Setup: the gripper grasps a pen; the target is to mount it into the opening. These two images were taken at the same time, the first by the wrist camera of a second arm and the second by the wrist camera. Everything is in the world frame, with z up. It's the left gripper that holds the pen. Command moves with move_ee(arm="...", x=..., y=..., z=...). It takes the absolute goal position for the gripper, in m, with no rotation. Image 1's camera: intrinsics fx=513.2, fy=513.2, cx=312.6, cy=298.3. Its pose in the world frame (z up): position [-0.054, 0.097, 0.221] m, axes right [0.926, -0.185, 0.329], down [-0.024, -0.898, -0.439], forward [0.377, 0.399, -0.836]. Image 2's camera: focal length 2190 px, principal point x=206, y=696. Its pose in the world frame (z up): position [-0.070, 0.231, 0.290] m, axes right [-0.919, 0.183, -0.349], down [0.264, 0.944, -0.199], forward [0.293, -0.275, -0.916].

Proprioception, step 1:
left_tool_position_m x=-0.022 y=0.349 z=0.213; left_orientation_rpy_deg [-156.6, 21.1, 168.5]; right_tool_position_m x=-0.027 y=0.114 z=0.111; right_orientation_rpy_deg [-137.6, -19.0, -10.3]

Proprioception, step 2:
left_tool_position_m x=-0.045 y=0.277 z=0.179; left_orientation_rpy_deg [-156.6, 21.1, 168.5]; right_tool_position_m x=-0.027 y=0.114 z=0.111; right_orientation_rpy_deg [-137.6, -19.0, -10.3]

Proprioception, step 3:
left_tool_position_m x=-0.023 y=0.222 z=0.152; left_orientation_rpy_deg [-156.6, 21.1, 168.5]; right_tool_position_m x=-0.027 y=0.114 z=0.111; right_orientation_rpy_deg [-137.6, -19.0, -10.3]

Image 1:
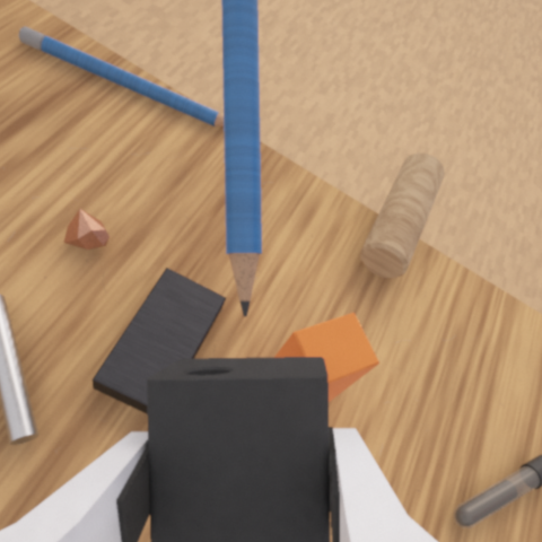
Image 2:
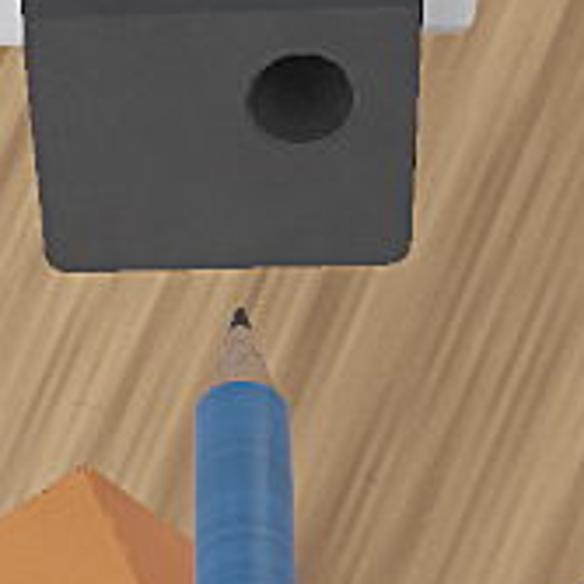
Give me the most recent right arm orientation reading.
[-137.6, -19.0, -10.3]

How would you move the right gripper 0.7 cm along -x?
move_ee(arm="right", x=-0.034, y=0.114, z=0.111)
